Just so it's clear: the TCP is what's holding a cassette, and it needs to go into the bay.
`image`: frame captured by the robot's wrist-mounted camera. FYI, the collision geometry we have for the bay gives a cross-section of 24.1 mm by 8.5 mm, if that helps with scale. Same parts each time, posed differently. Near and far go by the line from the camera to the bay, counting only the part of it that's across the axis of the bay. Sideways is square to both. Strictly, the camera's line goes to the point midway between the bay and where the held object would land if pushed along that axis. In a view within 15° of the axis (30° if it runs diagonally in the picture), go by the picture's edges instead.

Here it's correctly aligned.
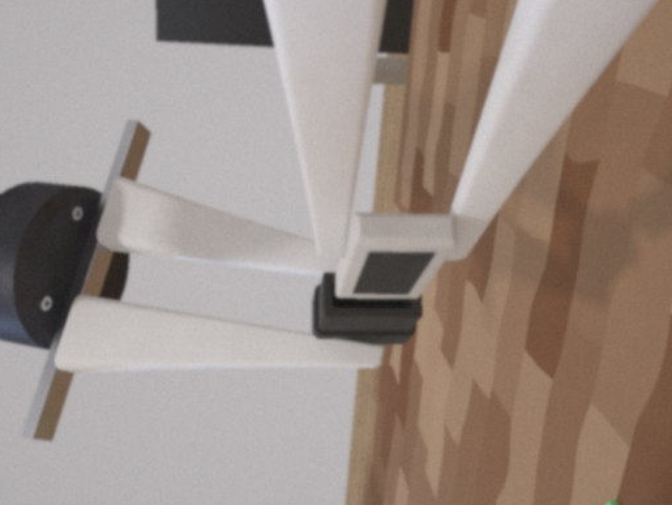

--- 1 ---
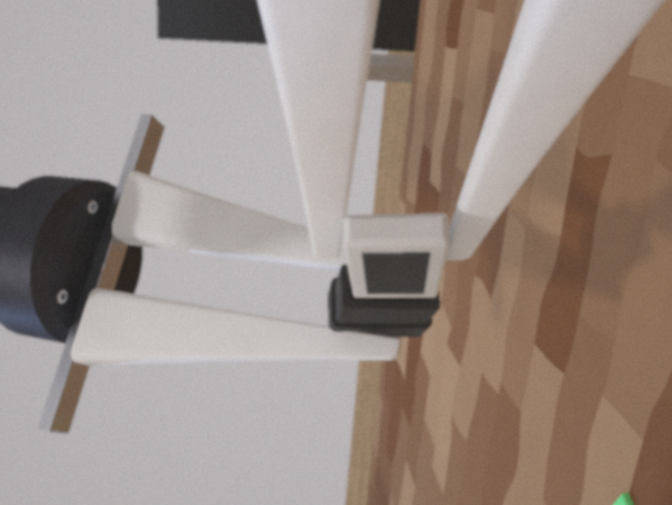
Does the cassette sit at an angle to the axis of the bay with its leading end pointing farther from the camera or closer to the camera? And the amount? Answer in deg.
farther, 5°
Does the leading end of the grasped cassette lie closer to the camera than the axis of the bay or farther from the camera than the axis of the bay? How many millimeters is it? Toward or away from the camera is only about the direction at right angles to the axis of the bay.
closer, 1.9 mm
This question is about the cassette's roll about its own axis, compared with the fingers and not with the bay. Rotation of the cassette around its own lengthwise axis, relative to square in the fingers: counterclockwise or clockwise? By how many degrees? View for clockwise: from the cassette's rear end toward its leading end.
clockwise, 1°
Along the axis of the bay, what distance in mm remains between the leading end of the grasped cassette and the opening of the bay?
8.4 mm

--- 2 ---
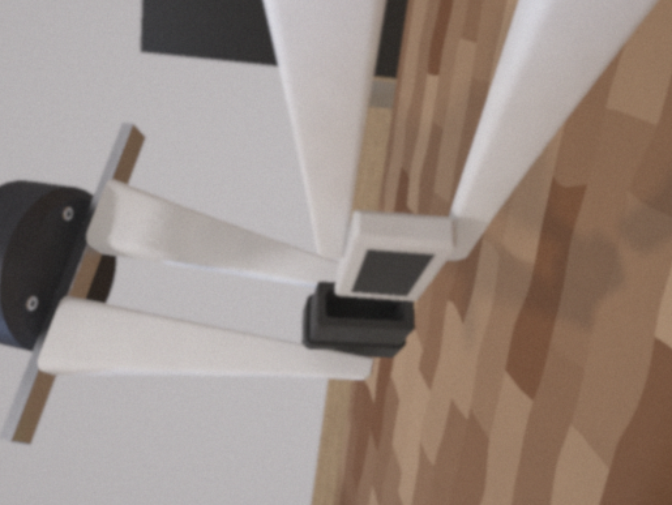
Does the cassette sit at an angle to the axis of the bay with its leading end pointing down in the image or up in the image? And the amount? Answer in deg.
up, 1°
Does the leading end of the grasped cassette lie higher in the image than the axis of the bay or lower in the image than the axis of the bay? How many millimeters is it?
higher, 2.6 mm
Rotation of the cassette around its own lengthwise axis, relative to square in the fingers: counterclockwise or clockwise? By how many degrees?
clockwise, 4°
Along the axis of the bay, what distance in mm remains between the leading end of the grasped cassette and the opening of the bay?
10.4 mm

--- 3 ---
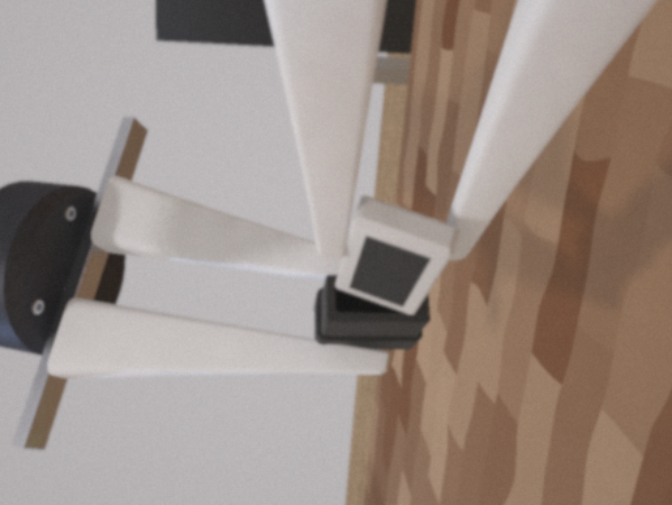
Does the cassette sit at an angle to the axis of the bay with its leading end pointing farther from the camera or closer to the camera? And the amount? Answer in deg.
closer, 3°
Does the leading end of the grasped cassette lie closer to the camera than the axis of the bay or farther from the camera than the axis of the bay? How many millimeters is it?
farther, 1.7 mm
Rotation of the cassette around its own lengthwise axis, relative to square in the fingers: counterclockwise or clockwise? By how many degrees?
clockwise, 20°
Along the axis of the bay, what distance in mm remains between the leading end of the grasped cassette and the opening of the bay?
0.4 mm
